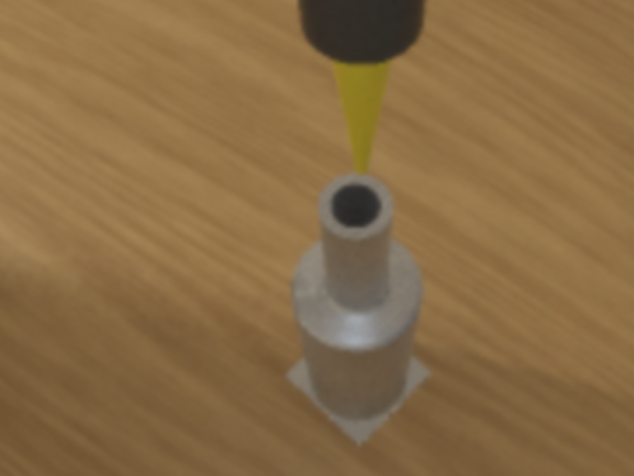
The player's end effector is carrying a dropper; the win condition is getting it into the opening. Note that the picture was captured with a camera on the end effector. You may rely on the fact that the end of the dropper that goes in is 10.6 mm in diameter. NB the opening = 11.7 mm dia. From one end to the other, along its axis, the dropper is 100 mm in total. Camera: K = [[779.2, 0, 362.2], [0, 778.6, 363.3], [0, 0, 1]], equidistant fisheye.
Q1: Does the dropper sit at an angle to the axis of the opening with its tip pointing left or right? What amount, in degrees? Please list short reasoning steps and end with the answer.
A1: Tip at (361, 171)
30 mm back along its center line: (361, 79)
If it were straight, that would be at (361, 73)
The difference has a component of 0.2 px right
At about 6.42 px/mm, that's 0.2 / 6.42 = 0.0 mm
Its tail end leans asin(0.0 / 30) = 0° that way
Final answer: 0°

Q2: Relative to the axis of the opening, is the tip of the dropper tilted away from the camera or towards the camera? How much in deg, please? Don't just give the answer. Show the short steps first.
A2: If it were straight, the dropper would be seen about 31° from end-on
It's seen about 29° from end-on
Its tail end leans 31 - 29 = 2° towards the camera, so its tip points away from the camera
Final answer: Away, 2°

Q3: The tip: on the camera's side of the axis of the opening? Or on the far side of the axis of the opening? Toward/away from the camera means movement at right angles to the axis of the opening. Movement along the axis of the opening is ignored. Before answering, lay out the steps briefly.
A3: Tip at (361, 171), opening at (355, 205)
Gap along the axis ≈ 29.6 mm
Pushed straight in, it lands at (361, 238)
Its miss has a component of 33.3 px towards the camera
Scale that way ≈ 3.91 px/mm
Offset = 33.3 / 3.91 = 8.5 mm
Final answer: Camera's side
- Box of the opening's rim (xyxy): [330, 183, 381, 228]
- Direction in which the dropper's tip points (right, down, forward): [0.00, 0.25, 0.97]
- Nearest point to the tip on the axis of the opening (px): (354, 134)
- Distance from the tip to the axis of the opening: 8.6 mm
